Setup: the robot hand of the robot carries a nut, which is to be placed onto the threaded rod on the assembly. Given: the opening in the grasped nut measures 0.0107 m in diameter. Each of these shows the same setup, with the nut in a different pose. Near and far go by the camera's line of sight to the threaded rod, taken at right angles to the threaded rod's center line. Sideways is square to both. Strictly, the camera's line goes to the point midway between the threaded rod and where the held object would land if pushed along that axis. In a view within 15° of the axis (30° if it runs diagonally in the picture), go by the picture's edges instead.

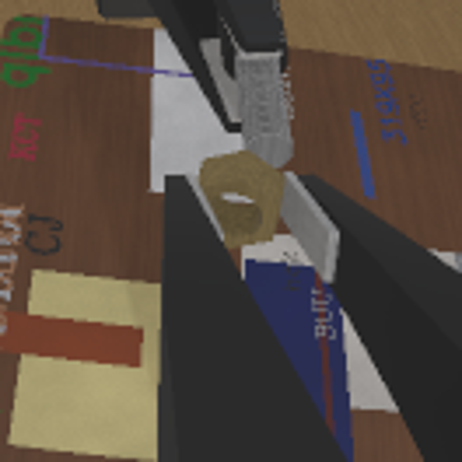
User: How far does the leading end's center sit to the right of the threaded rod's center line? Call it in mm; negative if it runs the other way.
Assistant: -6
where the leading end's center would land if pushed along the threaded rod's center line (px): (239, 160)

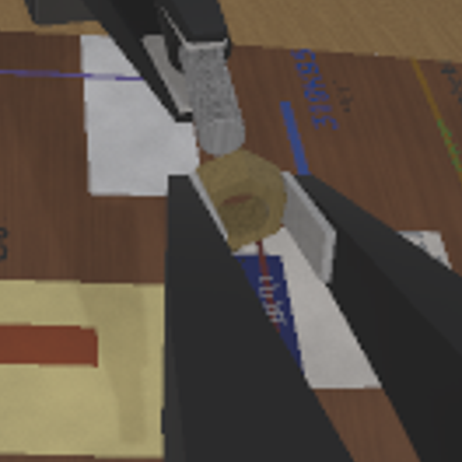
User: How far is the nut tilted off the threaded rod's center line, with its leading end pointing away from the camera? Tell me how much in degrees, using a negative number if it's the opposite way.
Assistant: 0
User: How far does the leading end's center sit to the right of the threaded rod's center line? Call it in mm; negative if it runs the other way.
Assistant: 0
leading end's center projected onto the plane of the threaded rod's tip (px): (222, 138)

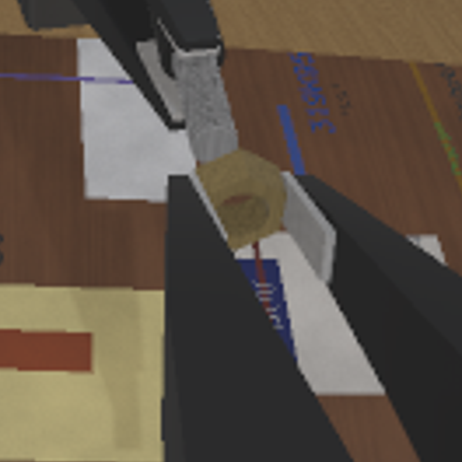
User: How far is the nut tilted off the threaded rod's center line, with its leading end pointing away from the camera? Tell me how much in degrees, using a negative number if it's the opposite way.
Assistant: 1
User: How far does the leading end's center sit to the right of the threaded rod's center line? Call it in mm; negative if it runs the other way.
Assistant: 2
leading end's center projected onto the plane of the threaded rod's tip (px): (224, 146)

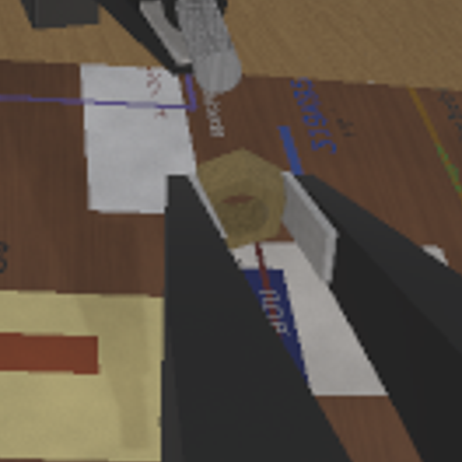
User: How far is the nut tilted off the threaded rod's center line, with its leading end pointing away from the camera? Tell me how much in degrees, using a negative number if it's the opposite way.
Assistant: -4
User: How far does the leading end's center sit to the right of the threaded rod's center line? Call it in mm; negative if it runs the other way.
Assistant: -3
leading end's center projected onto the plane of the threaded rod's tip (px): (216, 118)
